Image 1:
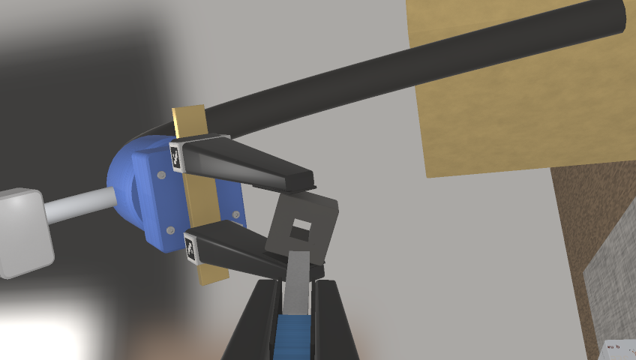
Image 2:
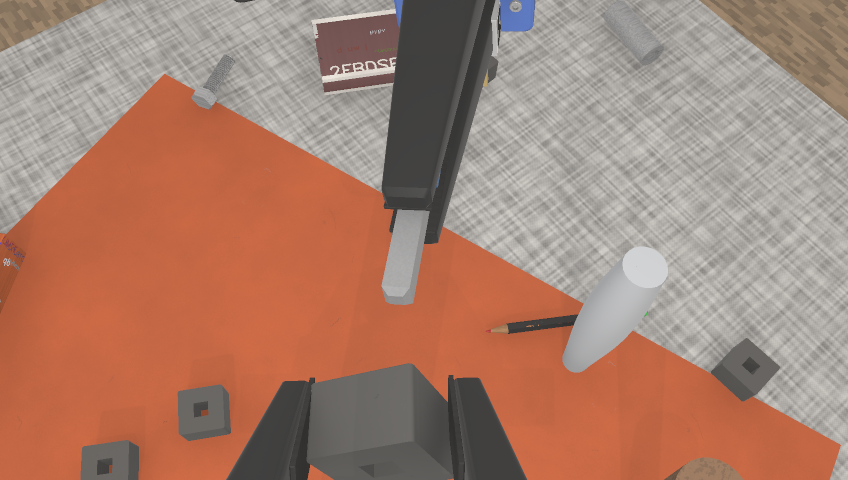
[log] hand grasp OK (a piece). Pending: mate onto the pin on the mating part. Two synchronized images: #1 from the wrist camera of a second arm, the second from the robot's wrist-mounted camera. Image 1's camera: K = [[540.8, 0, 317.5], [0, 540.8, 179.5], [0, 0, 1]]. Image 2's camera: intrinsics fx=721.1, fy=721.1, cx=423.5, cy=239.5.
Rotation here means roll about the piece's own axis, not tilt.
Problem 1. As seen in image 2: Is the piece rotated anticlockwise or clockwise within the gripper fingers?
Anticlockwise

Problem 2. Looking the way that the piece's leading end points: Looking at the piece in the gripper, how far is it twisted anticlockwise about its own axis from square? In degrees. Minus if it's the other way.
23

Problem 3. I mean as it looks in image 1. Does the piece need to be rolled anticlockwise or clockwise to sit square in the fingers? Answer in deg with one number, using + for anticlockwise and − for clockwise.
23

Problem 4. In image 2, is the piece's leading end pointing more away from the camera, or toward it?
Away

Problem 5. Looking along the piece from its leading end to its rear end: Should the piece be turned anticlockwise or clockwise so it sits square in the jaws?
Anticlockwise
